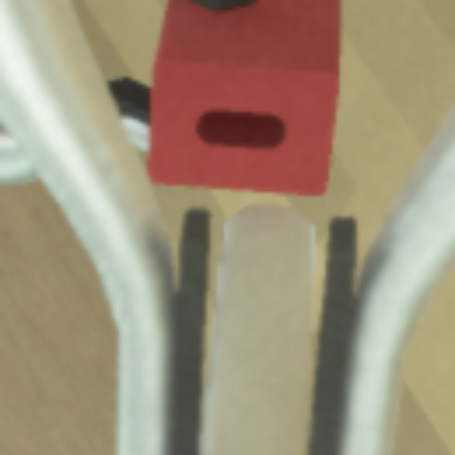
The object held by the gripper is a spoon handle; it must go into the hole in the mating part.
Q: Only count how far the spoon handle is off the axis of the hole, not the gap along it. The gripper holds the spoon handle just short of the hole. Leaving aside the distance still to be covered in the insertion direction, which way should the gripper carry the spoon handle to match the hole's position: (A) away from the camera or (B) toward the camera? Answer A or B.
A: A

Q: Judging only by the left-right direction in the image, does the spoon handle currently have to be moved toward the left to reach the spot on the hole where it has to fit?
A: Yes

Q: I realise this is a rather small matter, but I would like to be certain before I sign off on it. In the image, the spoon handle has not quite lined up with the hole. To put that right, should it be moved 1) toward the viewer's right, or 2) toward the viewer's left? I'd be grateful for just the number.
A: 2

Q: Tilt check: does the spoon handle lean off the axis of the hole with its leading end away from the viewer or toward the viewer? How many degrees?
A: 0 deg

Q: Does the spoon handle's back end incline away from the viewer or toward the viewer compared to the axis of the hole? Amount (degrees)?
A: 0 deg

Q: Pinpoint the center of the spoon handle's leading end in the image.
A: x=270, y=213

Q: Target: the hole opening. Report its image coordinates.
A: x=241, y=129

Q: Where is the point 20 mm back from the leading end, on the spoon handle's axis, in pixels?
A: x=263, y=308

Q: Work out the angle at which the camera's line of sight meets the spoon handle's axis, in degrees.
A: 27

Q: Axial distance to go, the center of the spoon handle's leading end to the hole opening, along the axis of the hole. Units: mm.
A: 24.1 mm

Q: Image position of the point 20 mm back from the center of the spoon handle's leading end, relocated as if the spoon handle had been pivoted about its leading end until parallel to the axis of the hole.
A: x=263, y=308

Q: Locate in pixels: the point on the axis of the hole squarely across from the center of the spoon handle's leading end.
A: x=230, y=225

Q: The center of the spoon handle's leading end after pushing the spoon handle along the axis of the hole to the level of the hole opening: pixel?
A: x=277, y=118
